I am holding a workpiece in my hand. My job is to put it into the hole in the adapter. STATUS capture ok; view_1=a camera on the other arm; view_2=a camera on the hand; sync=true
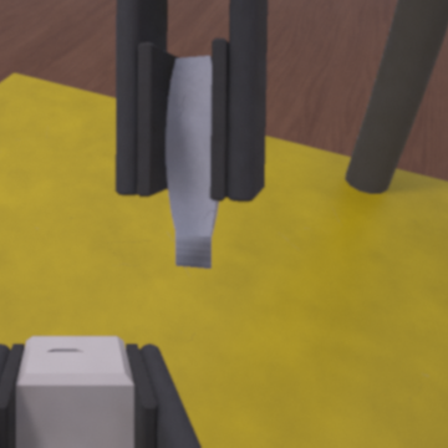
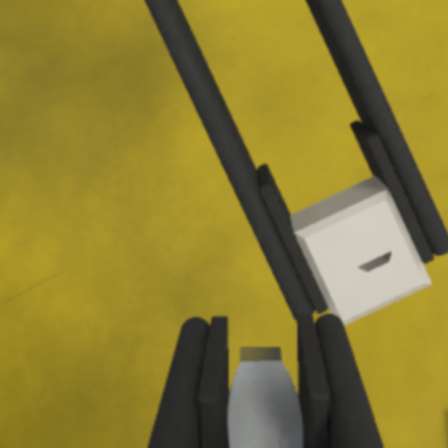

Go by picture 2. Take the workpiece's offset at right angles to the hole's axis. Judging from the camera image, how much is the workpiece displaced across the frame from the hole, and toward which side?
24.2 mm toward the left
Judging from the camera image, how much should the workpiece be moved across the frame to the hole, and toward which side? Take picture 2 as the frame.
24.2 mm toward the right
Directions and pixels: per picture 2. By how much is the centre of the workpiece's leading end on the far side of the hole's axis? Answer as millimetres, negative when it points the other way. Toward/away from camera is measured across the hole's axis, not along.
+3.4
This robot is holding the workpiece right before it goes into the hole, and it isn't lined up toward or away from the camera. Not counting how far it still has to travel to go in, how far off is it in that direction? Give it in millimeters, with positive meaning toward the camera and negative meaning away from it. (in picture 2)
-3.4 mm
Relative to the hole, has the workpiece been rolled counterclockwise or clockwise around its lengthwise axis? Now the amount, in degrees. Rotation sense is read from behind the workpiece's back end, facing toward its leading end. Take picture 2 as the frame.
clockwise, 25.2 degrees
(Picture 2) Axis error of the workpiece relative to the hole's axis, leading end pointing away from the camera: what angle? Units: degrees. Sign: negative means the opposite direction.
-1.4
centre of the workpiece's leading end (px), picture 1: [194, 266]
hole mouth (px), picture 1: [65, 350]
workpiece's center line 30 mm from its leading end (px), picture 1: [194, 108]
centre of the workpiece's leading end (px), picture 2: [260, 350]
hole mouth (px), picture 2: [376, 263]
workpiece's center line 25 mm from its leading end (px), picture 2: [265, 432]
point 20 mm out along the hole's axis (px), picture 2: [397, 299]
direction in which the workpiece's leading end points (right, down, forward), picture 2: [-0.03, -0.03, 1.00]
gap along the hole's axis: 16.2 mm
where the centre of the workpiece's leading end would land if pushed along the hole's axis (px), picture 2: [259, 315]
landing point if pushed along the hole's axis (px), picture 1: [193, 351]
